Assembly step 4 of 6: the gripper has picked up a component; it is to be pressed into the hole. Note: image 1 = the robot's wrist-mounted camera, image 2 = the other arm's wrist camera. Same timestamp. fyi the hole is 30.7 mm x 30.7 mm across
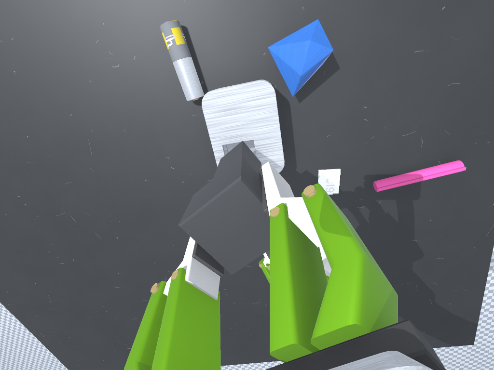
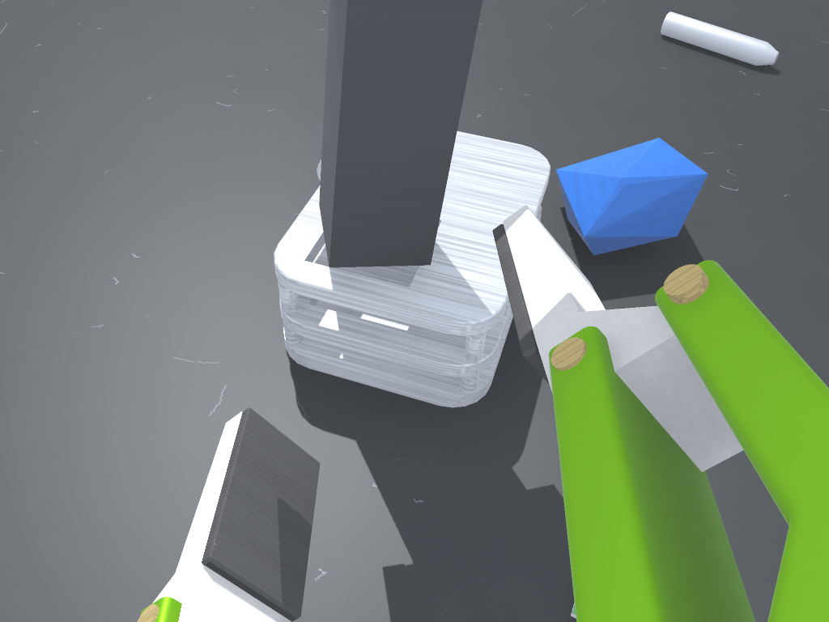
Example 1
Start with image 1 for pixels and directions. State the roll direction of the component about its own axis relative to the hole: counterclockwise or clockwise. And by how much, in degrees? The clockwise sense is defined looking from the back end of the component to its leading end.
counterclockwise, 29°

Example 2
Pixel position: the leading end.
[240, 160]

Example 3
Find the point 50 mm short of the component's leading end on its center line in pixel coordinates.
[239, 178]

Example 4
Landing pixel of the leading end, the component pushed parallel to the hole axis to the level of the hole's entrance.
[241, 159]

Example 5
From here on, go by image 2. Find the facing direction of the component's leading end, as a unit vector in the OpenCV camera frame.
[-0.13, 0.71, 0.69]

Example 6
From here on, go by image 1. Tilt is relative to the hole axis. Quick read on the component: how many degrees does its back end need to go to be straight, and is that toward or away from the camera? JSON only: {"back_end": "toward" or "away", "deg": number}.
{"back_end": "away", "deg": 5}

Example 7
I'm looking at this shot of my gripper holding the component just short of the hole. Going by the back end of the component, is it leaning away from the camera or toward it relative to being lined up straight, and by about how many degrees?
Toward the camera, 5°

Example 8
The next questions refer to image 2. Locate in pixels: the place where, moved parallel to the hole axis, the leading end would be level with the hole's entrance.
[373, 243]

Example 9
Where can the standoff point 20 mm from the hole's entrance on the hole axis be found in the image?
[375, 182]

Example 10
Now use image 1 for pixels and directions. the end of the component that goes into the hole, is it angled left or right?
left

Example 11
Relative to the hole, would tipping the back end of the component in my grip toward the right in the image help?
No

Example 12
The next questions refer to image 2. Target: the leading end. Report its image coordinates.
[373, 233]

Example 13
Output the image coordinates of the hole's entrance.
[375, 239]

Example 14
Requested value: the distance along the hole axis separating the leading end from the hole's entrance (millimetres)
3.7 mm

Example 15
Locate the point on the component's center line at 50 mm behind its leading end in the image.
[393, 67]

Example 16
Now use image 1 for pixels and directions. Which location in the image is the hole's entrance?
[240, 157]

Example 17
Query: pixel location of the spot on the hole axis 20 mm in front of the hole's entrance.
[238, 164]

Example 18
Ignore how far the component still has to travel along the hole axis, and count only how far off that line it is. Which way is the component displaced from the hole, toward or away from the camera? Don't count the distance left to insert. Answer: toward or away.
away

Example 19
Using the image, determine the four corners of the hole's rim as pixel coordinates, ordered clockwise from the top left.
[222, 145], [253, 139], [258, 169], [229, 174]

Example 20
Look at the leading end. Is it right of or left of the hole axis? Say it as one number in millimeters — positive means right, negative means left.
+0.9

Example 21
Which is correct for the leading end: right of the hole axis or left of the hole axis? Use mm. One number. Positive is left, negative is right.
-0.9
